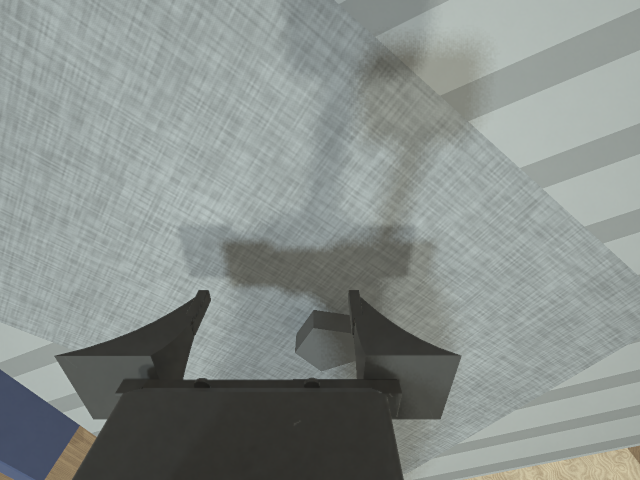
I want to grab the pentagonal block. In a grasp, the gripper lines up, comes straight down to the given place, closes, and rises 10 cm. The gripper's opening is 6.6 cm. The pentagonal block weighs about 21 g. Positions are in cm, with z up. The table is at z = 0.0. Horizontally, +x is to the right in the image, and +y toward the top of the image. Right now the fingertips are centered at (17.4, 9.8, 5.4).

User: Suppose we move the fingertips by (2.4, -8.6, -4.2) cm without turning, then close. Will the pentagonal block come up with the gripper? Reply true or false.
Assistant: true
